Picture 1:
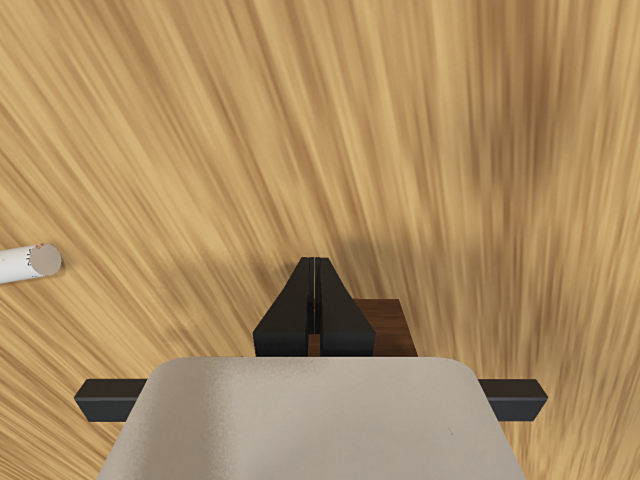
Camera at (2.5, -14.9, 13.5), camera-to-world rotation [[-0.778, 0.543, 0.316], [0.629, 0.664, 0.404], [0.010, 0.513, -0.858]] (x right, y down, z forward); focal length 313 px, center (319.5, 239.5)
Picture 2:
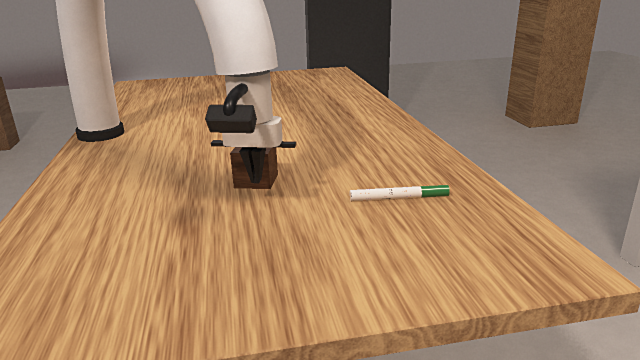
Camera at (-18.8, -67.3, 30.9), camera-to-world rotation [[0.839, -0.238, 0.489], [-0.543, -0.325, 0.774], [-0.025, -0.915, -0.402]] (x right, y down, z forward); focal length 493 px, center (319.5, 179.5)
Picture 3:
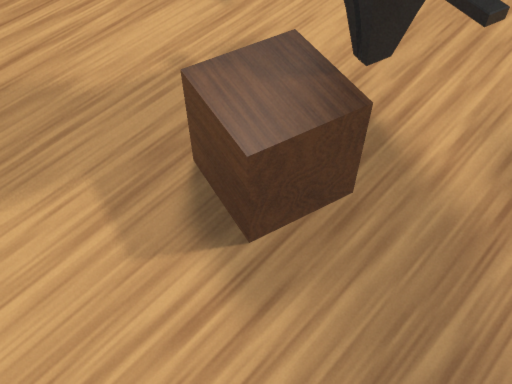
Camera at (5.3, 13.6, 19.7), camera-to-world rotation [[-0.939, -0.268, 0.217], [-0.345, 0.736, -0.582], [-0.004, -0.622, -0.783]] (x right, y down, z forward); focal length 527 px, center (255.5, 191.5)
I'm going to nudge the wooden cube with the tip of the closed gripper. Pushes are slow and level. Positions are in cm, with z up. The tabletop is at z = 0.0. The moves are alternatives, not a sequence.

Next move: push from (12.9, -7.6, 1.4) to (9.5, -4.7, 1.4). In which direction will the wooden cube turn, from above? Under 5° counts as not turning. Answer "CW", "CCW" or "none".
CW

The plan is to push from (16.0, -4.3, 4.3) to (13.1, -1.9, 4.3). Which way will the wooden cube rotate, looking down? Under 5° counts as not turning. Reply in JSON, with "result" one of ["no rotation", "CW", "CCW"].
{"result": "CCW"}

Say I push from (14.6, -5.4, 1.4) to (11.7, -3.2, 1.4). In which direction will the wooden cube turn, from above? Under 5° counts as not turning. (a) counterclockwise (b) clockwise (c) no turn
c

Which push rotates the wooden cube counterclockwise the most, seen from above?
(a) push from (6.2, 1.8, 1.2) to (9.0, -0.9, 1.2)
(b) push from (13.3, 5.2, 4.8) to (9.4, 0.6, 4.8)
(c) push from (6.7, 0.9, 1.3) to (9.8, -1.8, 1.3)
(b)

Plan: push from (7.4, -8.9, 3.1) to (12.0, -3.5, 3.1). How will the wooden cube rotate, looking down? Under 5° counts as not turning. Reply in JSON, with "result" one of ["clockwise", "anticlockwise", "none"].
{"result": "anticlockwise"}
